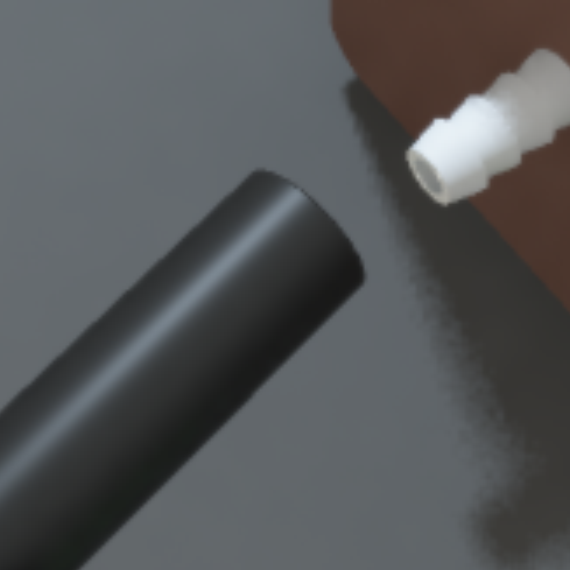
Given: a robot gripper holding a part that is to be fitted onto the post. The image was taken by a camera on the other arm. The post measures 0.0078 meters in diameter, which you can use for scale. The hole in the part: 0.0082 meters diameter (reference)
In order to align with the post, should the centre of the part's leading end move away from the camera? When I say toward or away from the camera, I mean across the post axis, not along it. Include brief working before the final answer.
Leading end at (308, 227), post at (428, 176)
Gap along the axis ≈ 13.8 mm
Pushed straight on, it lands at (433, 140)
Its miss has a component of 25.1 px towards the camera
Scale that way ≈ 3.77 px/mm
Offset = 25.1 / 3.77 = 6.7 mm
Final answer: yes

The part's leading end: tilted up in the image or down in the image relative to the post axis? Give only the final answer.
up

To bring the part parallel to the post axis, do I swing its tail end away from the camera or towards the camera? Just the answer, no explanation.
away

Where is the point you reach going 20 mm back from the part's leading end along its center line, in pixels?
(142, 389)

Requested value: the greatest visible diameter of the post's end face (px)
66

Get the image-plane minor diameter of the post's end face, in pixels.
22

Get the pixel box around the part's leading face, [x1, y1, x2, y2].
[252, 167, 367, 285]

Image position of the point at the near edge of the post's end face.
(437, 170)

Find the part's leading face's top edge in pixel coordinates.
(254, 170)

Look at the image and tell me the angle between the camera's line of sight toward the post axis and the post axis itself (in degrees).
71

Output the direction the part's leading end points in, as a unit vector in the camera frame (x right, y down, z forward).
[0.69, -0.66, 0.29]

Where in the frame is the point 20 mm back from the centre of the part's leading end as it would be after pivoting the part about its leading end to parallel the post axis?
(117, 361)
